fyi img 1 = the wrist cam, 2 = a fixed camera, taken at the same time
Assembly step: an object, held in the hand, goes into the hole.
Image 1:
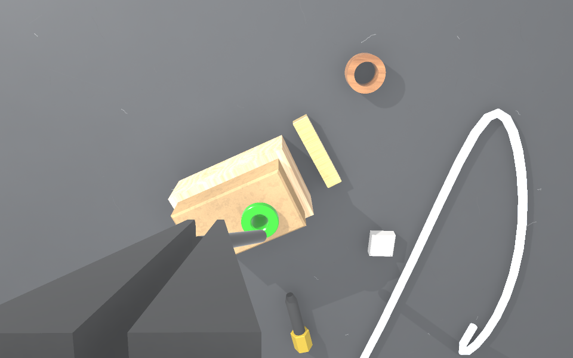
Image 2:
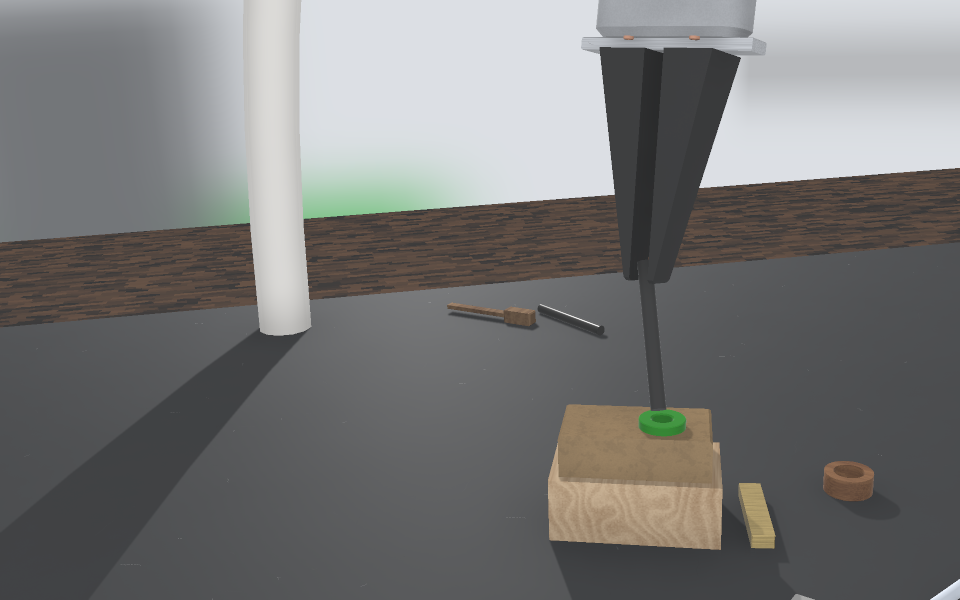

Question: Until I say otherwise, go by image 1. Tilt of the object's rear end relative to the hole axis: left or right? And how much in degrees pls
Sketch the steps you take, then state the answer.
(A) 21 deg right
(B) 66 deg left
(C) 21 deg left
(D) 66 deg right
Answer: Tip at [260, 236]
30 mm back along its center line: [240, 239]
If it were straight, that would be at [258, 264]
The difference has a component of 20.4 px left
At about 1.91 px/mm, that's 20.4 / 1.91 = 10.7 mm
Its rear end leans asin(10.7 / 30) = 21° that way, so its tip points right
=> C

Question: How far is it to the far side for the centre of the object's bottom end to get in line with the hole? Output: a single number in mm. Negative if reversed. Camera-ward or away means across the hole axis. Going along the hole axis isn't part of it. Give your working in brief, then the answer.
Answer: Image 1: tip at [260, 236], hole at [259, 222]
Image 2: tip at [658, 409], hole at [662, 418]
Let g be the gap along the axis, d the offset away from image 1's camera, and s the offset to the right in image 1
s ≈ 1.2 mm
In image 1 it looks 7.8 mm out along the axis: 0.46 g + 0.89 d = 7.8
In image 2 it looks 3.8 mm out along the axis: 0.92 g - 0.34 d - 0.21 s = 3.8
Solving: g = 6.4 mm, d = 5.4 mm
=> -5.4

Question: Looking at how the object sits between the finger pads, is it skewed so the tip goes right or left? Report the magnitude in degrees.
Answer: 18 deg right

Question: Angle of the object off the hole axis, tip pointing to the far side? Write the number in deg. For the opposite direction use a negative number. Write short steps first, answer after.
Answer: Tip at [260, 236]
30 mm back along its center line: [240, 239]
If it were straight, that would be at [258, 264]
The difference has a component of 19.2 px to the near side
At about 1.65 px/mm, that's 19.2 / 1.65 = 11.6 mm
Its rear end leans asin(11.6 / 30) = 23° that way, so its tip points to the far side
=> +23
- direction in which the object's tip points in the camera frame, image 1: [0.30, 0.08, 0.95]
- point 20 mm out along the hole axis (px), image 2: [662, 379]
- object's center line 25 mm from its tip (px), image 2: [653, 358]
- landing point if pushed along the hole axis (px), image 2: [658, 422]
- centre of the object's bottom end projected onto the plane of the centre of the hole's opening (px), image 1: [261, 230]
